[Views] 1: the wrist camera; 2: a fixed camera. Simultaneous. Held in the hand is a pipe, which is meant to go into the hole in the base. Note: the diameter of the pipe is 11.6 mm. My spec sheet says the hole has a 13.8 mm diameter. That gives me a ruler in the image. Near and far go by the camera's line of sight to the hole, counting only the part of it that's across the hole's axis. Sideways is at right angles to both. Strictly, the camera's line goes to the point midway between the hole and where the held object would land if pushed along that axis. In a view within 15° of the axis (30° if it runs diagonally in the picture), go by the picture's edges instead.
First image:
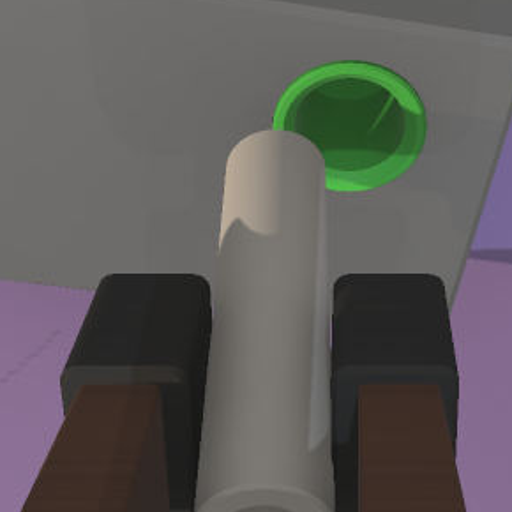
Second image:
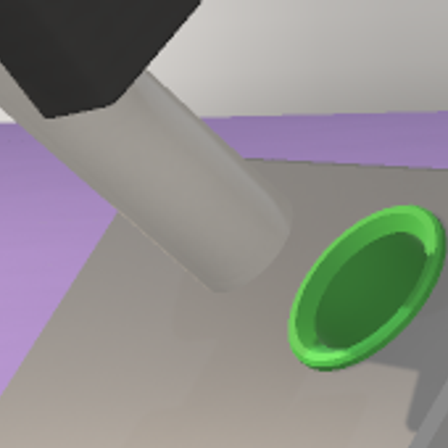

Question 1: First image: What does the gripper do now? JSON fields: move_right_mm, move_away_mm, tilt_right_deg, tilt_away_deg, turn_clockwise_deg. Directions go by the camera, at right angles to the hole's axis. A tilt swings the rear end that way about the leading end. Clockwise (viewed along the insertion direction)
{"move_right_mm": 8.7, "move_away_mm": -0.4, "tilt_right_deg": -1, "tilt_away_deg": 0, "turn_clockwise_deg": 0}

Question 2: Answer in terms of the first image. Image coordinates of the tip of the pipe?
(276, 170)

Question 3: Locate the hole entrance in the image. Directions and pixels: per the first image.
(349, 131)

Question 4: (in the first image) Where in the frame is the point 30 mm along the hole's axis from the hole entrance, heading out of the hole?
(354, 296)

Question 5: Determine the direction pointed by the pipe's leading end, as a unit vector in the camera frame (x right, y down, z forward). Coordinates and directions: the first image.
[-0.03, -0.59, 0.80]

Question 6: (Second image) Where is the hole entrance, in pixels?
(361, 282)

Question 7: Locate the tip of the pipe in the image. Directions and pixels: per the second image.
(246, 243)

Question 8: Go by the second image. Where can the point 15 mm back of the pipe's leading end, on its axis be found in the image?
(143, 150)

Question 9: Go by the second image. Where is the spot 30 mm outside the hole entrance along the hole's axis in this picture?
(151, 91)

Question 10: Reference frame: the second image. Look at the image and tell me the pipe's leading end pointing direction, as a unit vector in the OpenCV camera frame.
[0.59, 0.57, 0.58]

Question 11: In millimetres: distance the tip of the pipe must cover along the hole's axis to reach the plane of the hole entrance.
8 mm

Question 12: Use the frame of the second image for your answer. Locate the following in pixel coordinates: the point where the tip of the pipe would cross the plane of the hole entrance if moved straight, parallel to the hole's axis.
(300, 290)

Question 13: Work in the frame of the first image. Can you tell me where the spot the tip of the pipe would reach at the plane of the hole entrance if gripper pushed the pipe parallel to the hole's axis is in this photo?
(278, 132)
